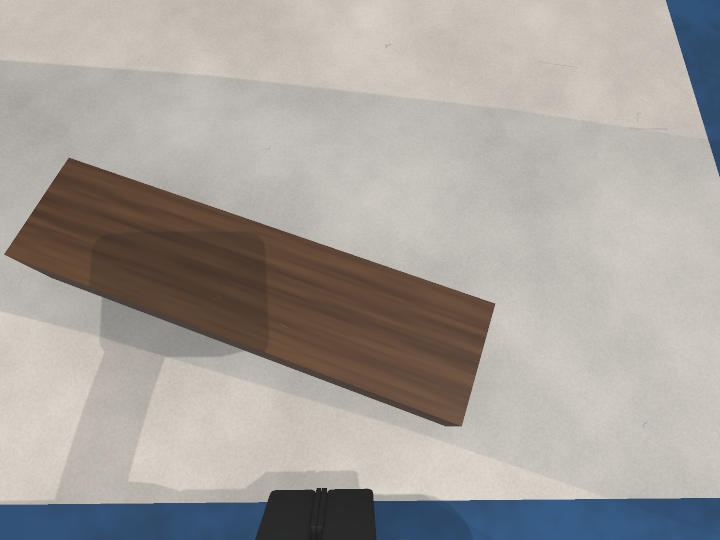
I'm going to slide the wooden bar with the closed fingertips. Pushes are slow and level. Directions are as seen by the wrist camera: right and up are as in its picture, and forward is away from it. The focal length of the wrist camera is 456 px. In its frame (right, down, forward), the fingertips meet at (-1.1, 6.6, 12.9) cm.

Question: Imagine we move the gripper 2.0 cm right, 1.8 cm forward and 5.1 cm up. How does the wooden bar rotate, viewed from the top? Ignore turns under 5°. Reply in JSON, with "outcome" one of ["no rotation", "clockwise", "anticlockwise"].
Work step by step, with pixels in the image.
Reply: The push goes from (322, 503) to (387, 317).
In the image, it goes mostly up.
The center of mass is at (254, 289).
The push's line passes right of the center of mass.
Pushing up, right of the center of mass, turns it counterclockwise.
Answer: {"outcome": "anticlockwise"}

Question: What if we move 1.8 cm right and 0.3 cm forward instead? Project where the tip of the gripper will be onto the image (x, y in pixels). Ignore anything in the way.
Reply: (386, 498)

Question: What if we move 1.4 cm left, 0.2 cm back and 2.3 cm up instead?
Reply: (271, 426)

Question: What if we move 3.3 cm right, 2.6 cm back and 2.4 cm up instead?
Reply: (457, 456)

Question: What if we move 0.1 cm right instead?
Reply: (325, 503)

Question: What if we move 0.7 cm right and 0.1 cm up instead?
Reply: (345, 501)

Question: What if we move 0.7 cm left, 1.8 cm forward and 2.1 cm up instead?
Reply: (305, 409)
